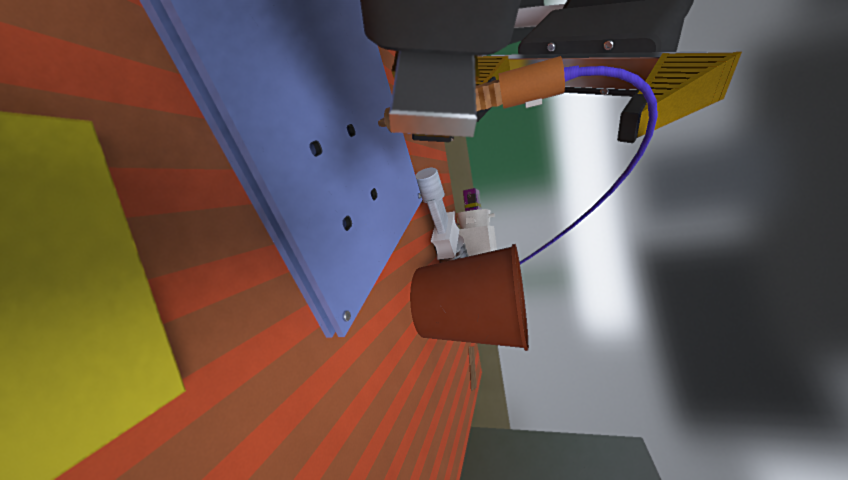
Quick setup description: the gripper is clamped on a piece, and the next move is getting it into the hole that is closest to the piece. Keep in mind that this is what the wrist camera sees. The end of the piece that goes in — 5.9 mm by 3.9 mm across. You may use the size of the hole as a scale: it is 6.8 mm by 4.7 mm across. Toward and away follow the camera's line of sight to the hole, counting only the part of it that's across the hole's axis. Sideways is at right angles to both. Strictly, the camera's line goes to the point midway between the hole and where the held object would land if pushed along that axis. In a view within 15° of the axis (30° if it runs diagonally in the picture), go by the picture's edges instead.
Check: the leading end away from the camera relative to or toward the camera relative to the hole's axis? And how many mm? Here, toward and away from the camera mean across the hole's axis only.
away, 6.7 mm
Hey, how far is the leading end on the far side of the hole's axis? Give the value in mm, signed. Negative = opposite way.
6.7
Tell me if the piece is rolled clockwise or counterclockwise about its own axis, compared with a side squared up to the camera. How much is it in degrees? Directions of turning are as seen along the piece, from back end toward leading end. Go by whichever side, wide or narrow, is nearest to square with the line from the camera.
Unclear from this view: probably between 16 degrees clockwise and 19 degrees counterclockwise. I'd look again from closer, or from another side.
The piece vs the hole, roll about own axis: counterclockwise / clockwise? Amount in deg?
Hard to tell from this view: somewhere between 20 degrees clockwise and 15 degrees counterclockwise. I'd look again from closer, or from another side.
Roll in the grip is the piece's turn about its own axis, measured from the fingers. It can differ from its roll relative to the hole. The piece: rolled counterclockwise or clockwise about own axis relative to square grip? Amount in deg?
Hard to tell from this view: probably between 58 degrees clockwise and 23 degrees clockwise. A closer look or another angle would help.
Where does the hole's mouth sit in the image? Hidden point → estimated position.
x=351, y=130
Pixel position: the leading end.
x=379, y=123
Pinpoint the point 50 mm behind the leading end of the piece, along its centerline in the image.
x=486, y=95
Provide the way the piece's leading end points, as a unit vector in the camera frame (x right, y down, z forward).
[-0.94, 0.12, 0.31]
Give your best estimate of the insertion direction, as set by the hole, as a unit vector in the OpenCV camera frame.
[-0.94, 0.12, 0.31]
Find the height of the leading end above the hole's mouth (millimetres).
11.7 mm
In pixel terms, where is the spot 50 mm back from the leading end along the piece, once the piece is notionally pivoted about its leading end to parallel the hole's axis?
x=486, y=95
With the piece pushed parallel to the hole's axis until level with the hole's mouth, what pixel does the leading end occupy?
x=357, y=129
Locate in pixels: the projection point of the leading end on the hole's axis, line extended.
x=373, y=124
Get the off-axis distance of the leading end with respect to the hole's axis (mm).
6.7 mm
